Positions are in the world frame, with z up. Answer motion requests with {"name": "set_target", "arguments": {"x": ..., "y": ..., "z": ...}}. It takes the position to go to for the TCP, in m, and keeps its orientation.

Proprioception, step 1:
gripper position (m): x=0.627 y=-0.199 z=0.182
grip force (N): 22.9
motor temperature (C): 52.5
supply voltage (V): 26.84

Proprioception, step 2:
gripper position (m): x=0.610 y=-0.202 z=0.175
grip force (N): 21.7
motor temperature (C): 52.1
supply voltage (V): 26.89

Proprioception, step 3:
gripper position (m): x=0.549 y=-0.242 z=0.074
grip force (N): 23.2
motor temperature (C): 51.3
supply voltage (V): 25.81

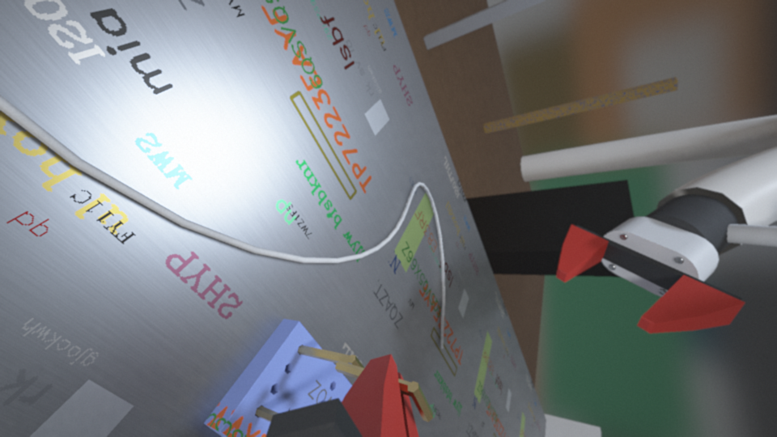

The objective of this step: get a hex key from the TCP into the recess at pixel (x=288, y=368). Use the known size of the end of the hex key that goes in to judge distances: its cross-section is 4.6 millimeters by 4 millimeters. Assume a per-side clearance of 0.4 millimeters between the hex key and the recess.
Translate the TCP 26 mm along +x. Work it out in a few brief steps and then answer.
Now at x=0.549 y=-0.242 z=0.074
Move by x=0.026 y=0.000 z=0.000
x: 0.549 + 0.026 = 0.575
y: -0.242 + 0.000 = -0.242
z: 0.074 + 0.000 = 0.074
=> {"name": "set_target", "arguments": {"x": 0.575, "y": -0.242, "z": 0.074}}
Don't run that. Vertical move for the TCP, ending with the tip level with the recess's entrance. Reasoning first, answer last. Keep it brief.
Now at x=0.549 y=-0.242 z=0.074
Move by x=0.000 y=0.000 z=-0.034
x: 0.549 + 0.000 = 0.549
y: -0.242 + 0.000 = -0.242
z: 0.074 - 0.034 = 0.040
=> {"name": "set_target", "arguments": {"x": 0.549, "y": -0.242, "z": 0.040}}
